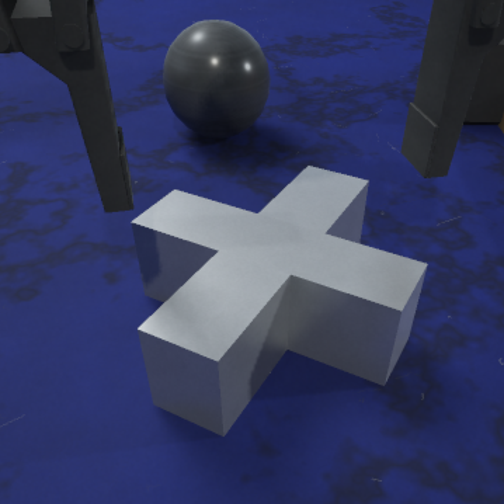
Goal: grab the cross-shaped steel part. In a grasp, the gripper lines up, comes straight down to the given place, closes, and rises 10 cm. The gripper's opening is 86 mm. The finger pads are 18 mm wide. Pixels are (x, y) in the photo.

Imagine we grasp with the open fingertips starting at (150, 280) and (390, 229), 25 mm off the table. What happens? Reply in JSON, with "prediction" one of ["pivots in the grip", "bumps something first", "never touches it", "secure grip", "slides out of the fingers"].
{"prediction": "secure grip"}
